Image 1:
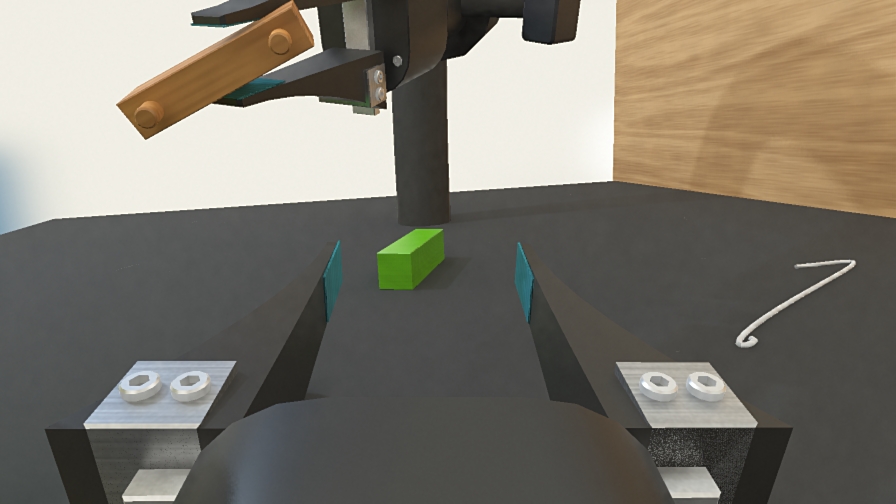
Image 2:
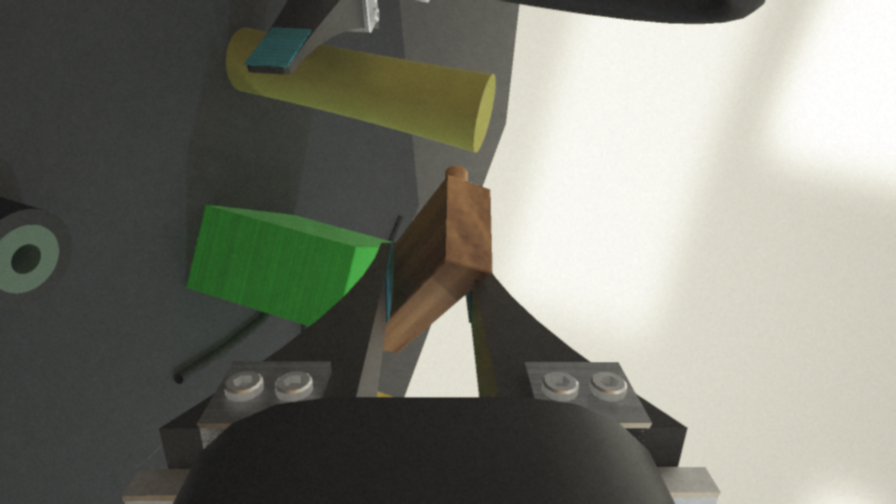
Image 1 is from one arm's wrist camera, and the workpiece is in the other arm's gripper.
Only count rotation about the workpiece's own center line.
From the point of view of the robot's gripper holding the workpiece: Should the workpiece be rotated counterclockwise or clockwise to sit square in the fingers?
counterclockwise
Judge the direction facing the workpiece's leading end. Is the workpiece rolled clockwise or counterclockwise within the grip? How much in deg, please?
counterclockwise, 24 deg
